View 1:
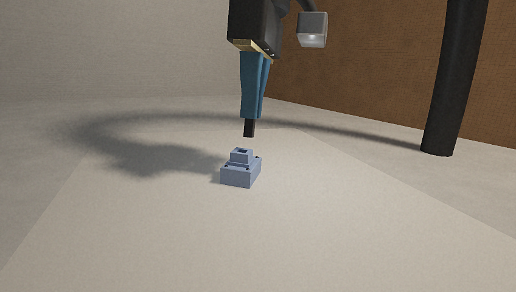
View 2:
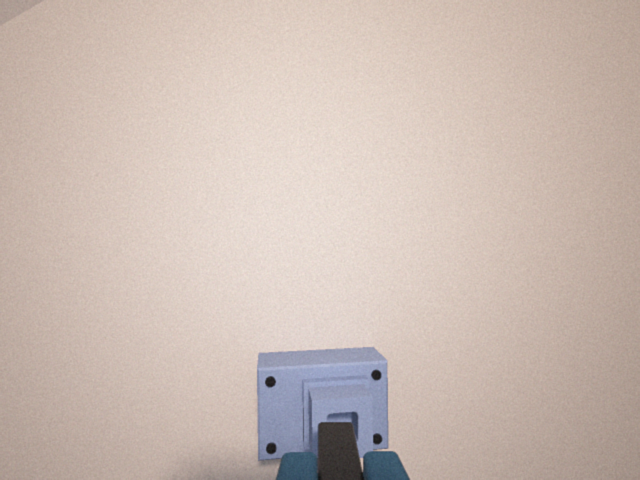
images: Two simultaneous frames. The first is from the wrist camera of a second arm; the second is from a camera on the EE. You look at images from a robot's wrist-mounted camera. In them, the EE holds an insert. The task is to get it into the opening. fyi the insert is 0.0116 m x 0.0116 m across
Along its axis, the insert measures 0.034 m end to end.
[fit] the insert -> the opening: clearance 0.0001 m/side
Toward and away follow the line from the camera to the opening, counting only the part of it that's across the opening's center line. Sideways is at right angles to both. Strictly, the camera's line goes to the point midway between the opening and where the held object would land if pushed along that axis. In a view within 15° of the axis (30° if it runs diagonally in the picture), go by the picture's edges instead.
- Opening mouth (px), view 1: [242, 150]
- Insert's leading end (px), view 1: [248, 136]
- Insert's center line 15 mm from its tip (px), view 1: [249, 125]
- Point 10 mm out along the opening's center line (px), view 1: [242, 143]
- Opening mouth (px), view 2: [342, 429]
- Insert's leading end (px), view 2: [335, 439]
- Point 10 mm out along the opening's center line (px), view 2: [348, 443]
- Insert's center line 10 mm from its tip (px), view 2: [337, 458]
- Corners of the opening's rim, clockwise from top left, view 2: [327, 414], [358, 412], [358, 443], [327, 446]
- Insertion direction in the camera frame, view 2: [-0.13, 0.00, 0.99]
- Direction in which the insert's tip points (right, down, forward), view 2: [0.00, 0.01, 1.00]
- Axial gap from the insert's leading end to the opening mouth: 17.7 mm
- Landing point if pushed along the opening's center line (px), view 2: [326, 414]
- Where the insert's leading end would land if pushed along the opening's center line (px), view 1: [247, 150]
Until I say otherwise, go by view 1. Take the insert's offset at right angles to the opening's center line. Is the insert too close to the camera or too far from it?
Too far
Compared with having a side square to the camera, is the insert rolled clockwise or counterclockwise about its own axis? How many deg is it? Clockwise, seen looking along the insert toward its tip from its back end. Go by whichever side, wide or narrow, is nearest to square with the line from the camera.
Hard to tell from this view: somewhere between 48 degrees clockwise and 3 degrees counterclockwise. I'd look again from closer, or from another side.
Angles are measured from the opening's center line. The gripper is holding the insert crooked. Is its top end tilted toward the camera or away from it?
away
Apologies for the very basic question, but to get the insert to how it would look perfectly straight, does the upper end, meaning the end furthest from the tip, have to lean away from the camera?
No
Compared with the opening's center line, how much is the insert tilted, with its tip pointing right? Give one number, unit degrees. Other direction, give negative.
-3
